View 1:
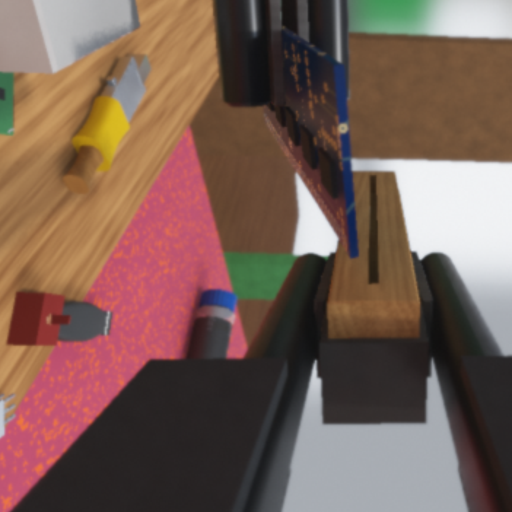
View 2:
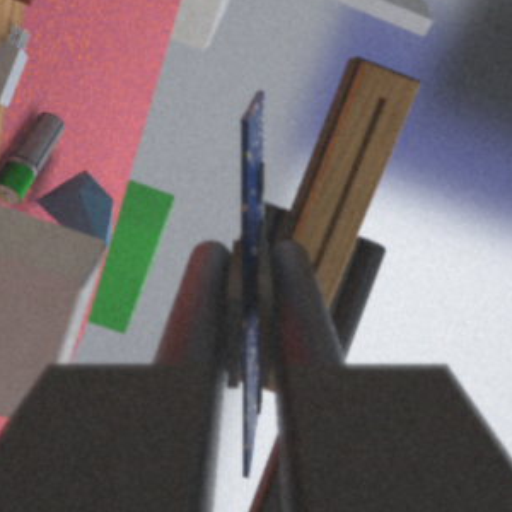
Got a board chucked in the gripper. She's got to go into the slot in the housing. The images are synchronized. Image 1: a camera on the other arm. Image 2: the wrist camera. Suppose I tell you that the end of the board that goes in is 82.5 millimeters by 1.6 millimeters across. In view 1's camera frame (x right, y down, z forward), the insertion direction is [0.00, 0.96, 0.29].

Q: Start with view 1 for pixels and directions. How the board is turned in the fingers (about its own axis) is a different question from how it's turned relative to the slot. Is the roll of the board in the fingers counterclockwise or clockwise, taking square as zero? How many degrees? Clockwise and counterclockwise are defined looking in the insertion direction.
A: 0.5° counterclockwise

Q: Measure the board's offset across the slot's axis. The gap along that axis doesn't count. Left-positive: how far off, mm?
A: 18 mm

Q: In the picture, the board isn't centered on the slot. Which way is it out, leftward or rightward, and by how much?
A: Leftward, 18 mm

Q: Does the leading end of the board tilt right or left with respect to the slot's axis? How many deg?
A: 3.4° right

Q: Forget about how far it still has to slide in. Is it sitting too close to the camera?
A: Yes

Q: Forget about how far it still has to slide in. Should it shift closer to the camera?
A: No

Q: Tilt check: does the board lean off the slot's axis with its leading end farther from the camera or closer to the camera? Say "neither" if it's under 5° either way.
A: farther

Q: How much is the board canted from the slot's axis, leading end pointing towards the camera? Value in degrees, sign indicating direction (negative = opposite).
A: -10.1

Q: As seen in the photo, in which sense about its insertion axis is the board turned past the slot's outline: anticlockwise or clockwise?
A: anticlockwise

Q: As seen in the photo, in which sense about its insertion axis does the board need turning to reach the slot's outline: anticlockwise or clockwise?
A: clockwise
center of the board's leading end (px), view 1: [299, 172]
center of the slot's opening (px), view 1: [373, 213]
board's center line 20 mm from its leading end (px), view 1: [289, 89]
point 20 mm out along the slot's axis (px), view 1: [372, 137]
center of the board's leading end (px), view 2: [260, 250]
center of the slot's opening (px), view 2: [326, 238]
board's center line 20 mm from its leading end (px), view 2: [252, 286]
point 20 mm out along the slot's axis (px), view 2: [336, 258]
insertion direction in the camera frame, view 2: [-0.03, -0.15, 0.99]
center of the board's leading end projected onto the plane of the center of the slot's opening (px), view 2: [259, 238]
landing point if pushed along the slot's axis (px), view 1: [301, 222]
